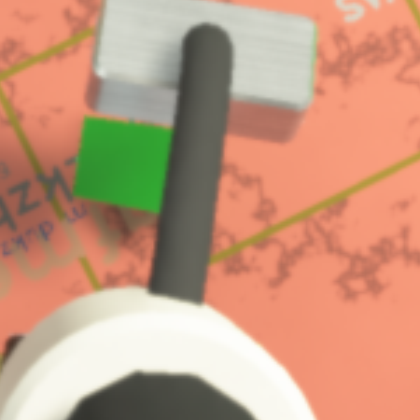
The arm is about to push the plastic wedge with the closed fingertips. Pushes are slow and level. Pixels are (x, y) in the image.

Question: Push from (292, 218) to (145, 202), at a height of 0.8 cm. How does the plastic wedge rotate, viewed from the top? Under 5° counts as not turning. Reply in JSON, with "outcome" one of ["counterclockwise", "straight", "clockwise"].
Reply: {"outcome": "clockwise"}
